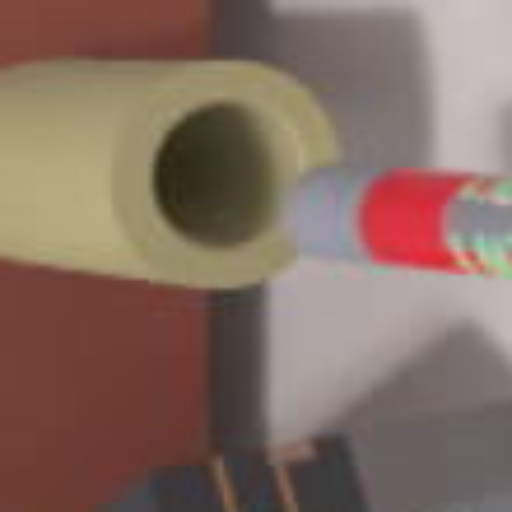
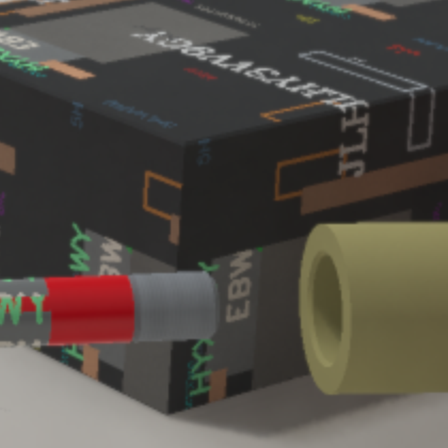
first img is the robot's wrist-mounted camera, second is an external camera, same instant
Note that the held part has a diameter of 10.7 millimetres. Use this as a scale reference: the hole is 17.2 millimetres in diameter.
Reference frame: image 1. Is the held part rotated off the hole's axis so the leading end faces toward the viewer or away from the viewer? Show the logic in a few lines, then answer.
If it were straight, the held part would be seen about 32° from end-on
It's seen about 34° from end-on
Its back end leans 34 - 32 = 2° away from the viewer, so its leading end points toward the viewer
So: toward

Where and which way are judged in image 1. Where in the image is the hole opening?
(232, 174)

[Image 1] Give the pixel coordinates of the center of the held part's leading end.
(322, 210)

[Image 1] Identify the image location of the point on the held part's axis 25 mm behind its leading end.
(469, 222)

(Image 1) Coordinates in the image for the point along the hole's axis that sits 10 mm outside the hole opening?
(280, 178)

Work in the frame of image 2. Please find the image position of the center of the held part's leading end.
(212, 304)

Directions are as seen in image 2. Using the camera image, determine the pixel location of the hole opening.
(324, 308)

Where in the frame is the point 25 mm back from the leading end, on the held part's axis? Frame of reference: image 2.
(60, 311)

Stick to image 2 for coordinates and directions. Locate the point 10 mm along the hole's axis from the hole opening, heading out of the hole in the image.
(263, 309)

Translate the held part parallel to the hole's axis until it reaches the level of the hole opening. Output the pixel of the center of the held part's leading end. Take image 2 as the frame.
(318, 303)

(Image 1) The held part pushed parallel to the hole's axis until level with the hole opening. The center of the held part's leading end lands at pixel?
(235, 202)
